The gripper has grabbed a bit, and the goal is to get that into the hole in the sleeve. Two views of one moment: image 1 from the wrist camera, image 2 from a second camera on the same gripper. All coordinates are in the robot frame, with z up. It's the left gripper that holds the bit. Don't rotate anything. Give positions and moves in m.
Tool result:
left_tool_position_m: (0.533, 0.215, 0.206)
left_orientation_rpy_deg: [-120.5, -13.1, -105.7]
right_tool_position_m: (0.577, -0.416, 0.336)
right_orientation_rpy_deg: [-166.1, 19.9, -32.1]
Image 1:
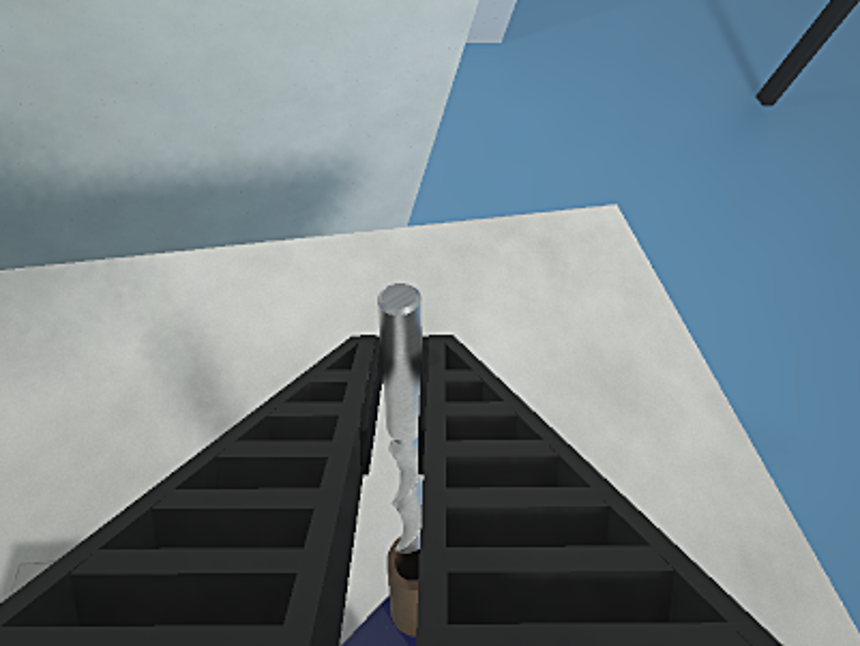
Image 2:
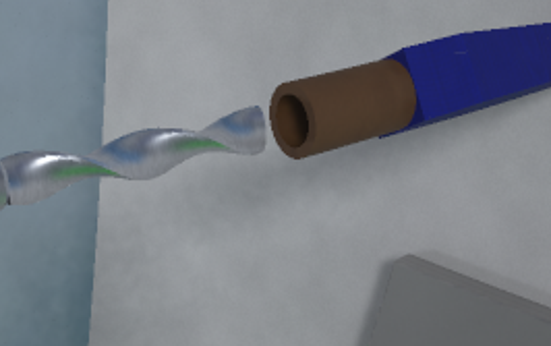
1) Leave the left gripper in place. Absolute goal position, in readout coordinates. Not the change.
(0.533, 0.215, 0.206)
